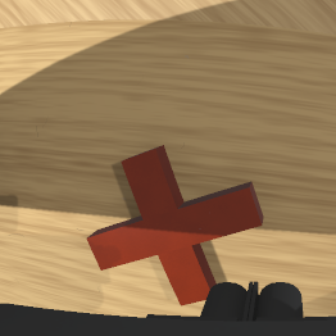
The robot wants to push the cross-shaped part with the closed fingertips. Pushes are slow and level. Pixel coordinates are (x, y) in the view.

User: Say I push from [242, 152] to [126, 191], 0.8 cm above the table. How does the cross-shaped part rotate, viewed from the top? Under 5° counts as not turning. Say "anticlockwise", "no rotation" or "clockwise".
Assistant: anticlockwise
